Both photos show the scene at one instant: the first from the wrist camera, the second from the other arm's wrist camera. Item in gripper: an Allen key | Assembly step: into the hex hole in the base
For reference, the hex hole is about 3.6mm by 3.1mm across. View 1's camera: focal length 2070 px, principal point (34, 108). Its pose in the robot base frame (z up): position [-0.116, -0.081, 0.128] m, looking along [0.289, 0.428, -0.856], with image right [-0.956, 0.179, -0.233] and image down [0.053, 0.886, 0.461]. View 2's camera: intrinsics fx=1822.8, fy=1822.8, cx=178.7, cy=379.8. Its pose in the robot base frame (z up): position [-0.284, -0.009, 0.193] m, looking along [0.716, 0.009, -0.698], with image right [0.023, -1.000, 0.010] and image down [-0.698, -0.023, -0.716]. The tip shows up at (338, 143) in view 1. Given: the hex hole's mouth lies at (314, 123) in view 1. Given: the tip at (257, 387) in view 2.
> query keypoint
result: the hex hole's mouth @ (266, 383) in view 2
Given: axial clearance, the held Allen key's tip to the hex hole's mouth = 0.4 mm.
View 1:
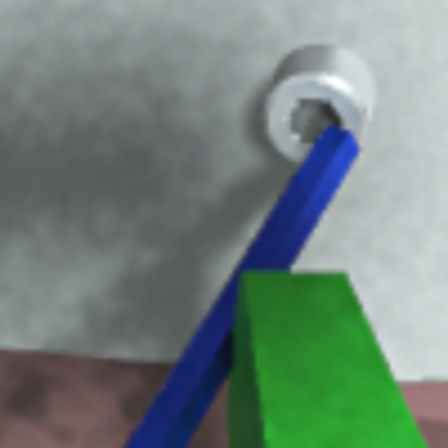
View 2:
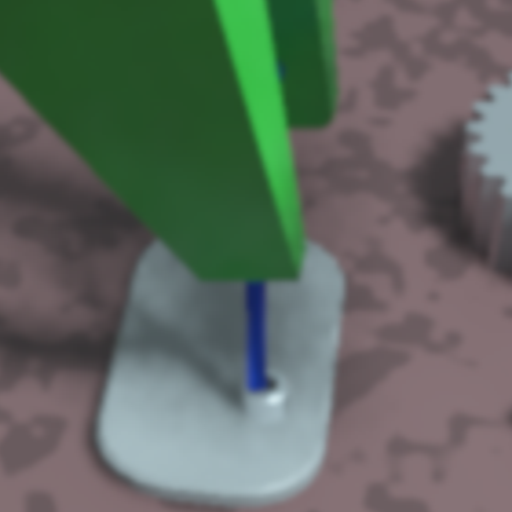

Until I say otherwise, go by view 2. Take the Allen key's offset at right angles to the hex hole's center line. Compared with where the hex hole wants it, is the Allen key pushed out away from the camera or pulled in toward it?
Pulled in

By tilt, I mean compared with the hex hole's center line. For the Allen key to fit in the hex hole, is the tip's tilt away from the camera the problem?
No

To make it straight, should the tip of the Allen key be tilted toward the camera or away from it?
The tip should be tilted 12.1° away from the camera.

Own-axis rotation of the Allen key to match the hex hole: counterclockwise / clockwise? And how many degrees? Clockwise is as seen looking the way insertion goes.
3.9° counterclockwise

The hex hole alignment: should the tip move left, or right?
Right

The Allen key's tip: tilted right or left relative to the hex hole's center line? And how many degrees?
3.2° right

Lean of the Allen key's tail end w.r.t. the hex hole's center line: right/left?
Left
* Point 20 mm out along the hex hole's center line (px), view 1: (273, 286)
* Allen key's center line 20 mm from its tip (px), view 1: (231, 320)
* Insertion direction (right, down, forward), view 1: [0.23, -0.46, 0.86]
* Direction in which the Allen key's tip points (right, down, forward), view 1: [0.42, -0.50, 0.76]
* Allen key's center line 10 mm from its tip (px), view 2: (256, 327)
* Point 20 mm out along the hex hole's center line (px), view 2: (272, 278)
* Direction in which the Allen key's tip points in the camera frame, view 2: [0.03, 0.85, 0.53]
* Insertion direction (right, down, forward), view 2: [-0.01, 0.72, 0.70]
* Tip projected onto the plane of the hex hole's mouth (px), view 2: (257, 389)
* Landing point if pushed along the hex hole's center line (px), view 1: (339, 140)
